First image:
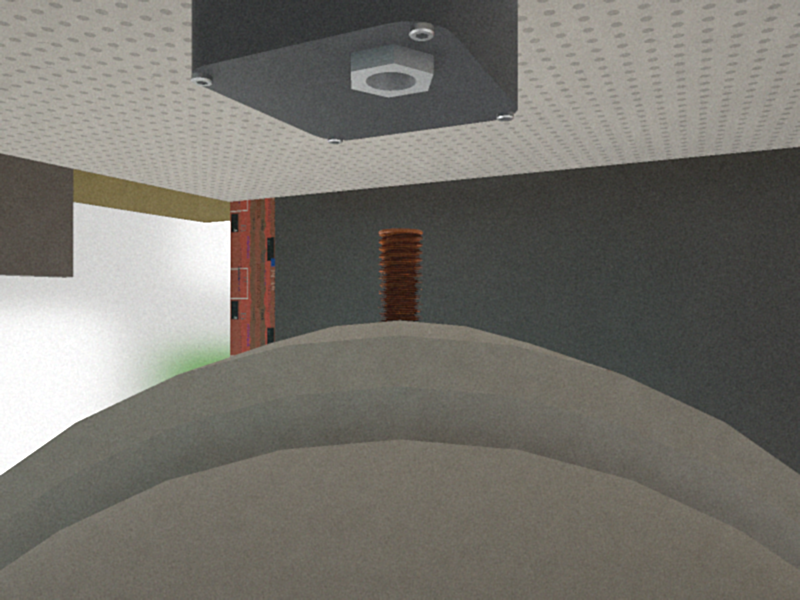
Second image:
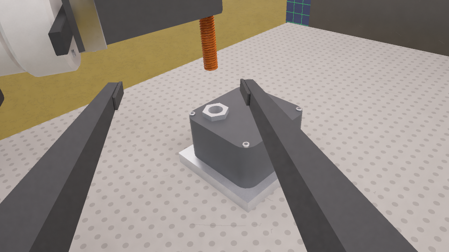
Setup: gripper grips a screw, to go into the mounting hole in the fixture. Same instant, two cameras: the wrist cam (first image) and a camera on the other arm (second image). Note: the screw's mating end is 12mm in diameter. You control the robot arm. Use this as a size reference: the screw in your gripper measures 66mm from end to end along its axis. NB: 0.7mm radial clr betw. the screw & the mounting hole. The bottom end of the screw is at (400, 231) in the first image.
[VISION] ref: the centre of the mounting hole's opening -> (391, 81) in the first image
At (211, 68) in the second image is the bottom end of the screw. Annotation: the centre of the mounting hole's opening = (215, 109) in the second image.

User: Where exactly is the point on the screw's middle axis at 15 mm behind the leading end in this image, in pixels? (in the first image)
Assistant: (400, 288)
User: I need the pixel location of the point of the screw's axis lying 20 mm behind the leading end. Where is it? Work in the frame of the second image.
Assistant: (208, 44)
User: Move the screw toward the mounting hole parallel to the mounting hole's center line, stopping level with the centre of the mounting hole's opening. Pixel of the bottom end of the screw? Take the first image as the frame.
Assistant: (400, 81)
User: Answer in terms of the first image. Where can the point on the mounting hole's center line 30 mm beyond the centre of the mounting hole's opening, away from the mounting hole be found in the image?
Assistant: (391, 195)
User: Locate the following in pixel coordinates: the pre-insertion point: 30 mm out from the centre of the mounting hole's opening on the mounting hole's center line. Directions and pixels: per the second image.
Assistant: (212, 79)
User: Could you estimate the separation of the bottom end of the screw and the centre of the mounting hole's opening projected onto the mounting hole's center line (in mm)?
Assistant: 39.3
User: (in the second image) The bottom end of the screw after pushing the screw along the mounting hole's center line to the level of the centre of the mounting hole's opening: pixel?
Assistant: (214, 108)
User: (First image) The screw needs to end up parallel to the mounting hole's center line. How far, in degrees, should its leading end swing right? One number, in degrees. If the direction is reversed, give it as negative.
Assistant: 0
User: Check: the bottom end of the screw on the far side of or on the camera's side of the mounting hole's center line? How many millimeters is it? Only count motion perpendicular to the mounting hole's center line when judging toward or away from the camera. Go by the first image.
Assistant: 0.1 mm to the camera's side
